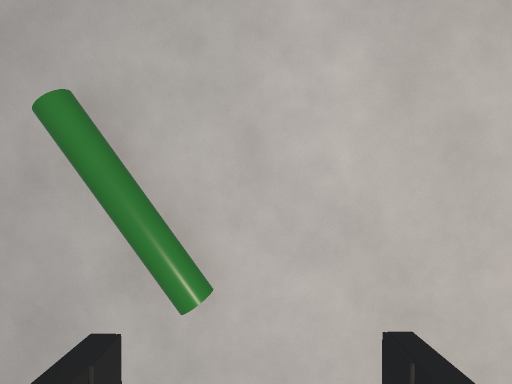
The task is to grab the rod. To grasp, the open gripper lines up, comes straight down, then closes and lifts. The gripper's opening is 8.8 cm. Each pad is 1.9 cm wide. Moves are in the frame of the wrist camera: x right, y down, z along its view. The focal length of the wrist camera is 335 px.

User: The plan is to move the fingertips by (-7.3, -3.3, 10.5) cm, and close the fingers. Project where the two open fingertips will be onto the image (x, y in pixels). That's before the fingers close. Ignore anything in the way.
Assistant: (74, 228) and (209, 227)

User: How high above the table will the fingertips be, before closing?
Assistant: 0.5 cm

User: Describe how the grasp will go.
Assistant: It's held firmly, and lifts cleanly.

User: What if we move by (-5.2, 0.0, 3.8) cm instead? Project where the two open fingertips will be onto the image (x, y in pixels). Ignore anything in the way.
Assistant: (38, 318) and (234, 317)

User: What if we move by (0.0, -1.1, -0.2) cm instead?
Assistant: (119, 330) and (384, 329)
